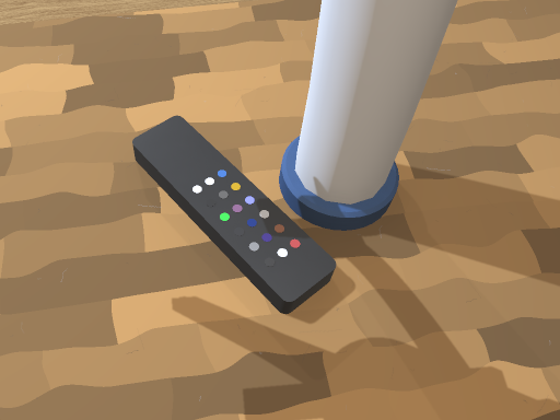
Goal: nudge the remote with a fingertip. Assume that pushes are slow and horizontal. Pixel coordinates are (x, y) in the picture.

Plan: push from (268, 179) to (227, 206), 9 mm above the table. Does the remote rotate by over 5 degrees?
No
